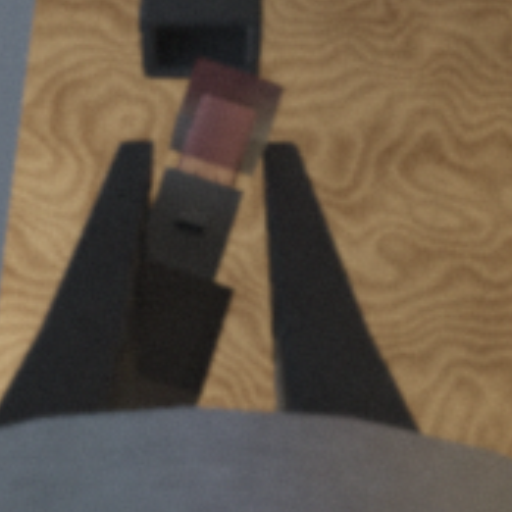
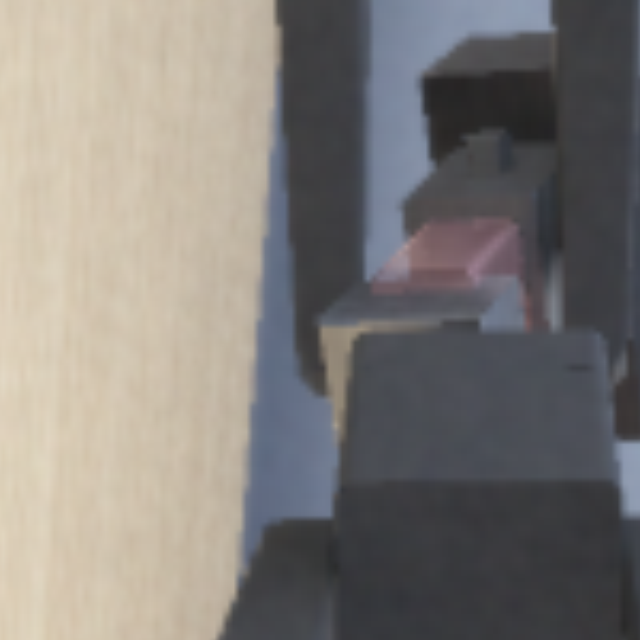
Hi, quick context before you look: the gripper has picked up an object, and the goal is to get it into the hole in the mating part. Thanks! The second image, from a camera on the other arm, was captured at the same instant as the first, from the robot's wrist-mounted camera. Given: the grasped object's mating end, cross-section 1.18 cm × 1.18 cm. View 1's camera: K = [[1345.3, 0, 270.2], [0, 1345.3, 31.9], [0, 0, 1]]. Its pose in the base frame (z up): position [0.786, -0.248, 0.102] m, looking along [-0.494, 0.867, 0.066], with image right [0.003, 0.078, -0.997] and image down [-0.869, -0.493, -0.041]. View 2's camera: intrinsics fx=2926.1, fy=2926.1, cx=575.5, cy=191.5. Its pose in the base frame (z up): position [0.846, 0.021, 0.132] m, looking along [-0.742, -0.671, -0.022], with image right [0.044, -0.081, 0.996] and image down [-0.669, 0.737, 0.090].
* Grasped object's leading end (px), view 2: (410, 402)

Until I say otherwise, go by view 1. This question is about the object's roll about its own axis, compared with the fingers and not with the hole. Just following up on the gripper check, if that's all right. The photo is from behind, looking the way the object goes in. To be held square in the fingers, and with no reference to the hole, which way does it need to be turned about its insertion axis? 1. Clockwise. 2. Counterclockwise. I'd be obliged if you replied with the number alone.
2
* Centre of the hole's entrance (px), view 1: (201, 50)

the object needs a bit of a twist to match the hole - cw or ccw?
ccw
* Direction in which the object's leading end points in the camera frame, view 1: [0.27, -0.83, 0.49]
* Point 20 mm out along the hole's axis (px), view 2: (478, 337)
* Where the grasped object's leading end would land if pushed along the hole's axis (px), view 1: (235, 48)
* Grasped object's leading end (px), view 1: (235, 89)

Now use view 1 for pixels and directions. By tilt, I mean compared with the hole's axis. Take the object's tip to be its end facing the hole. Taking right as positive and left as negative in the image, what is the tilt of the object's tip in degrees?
17°

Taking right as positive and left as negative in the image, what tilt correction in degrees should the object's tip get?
-17°

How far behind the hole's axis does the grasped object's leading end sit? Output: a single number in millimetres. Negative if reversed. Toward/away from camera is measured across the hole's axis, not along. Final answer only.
-0.6

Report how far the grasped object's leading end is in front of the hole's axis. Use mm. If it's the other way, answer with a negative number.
0.6

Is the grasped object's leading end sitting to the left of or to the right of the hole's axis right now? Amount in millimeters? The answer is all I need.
4.6 mm right

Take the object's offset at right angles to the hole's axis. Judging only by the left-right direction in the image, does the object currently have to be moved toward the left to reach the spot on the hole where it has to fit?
Yes
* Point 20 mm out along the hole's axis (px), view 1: (198, 187)
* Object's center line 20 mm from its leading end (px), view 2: (494, 305)
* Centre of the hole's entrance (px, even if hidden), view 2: (479, 447)
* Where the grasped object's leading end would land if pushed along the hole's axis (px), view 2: (408, 439)

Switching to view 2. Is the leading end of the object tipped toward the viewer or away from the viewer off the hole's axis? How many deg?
0°
